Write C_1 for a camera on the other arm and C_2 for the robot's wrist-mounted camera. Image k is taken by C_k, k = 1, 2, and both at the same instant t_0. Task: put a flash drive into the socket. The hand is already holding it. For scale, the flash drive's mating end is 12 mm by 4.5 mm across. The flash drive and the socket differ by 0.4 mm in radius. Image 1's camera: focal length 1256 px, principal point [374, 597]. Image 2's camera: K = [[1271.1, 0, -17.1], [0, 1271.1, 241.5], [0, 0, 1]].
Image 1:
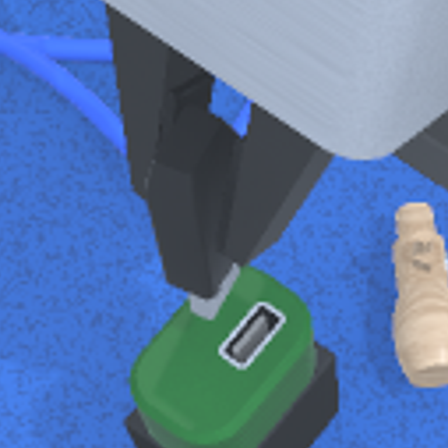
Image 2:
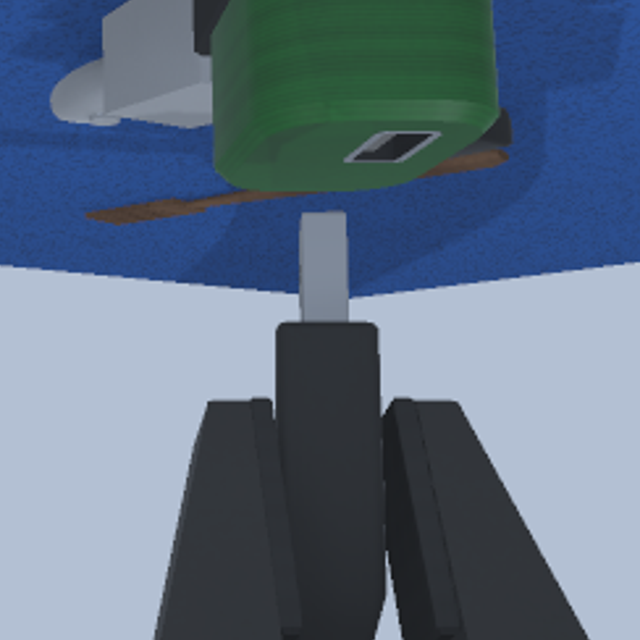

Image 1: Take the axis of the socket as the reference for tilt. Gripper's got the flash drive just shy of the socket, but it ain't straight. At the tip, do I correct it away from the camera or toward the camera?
Away
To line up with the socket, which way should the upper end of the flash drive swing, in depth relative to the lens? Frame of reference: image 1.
Toward the lens
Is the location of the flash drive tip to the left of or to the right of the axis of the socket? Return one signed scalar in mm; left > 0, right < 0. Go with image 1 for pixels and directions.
5.2
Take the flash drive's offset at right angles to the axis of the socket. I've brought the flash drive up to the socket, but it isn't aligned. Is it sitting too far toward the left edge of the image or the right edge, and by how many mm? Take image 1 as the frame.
The left edge, 5.2 mm
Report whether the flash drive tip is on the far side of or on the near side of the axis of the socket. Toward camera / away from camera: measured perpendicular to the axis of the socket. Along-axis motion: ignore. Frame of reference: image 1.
far side
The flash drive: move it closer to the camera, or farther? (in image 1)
Closer
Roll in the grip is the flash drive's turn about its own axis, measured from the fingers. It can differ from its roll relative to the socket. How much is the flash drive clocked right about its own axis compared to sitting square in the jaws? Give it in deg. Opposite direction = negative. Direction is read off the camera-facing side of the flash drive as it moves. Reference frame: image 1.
12
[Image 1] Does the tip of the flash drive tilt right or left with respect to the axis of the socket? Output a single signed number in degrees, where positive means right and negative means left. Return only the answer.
-2
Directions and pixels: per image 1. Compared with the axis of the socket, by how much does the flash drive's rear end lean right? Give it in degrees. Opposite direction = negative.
2
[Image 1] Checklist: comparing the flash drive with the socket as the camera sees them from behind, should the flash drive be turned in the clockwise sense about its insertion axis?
Yes
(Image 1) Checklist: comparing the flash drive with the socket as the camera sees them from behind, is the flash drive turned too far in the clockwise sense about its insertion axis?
No
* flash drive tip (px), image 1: [216, 292]
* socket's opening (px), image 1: [252, 335]
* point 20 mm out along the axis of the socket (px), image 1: [242, 285]
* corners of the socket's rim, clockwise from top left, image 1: [261, 304], [282, 318], [242, 366], [222, 351]
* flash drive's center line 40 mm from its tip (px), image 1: [191, 155]
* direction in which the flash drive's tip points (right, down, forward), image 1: [-0.02, 0.33, 0.94]
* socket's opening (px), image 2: [390, 147]
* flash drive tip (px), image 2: [321, 225]
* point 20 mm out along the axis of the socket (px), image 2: [400, 330]
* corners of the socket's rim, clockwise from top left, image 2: [349, 160], [384, 133], [434, 133], [395, 160]
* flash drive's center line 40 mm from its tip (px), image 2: [329, 611]
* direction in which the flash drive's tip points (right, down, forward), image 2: [0.04, -0.97, 0.24]
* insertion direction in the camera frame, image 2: [0.00, -0.99, 0.16]
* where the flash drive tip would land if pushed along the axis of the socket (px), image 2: [317, 147]
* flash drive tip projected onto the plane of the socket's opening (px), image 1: [221, 313]
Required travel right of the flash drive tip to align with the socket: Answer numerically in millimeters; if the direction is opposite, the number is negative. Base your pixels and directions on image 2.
7.6
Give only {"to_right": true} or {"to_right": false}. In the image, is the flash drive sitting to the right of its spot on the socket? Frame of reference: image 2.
{"to_right": false}
